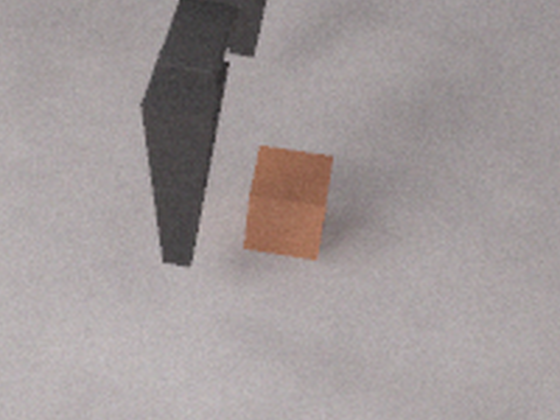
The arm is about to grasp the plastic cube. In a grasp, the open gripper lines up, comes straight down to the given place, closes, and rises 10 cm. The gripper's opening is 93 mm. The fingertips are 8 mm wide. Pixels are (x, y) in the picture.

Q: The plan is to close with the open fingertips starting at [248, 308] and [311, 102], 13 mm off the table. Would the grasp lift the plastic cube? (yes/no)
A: yes
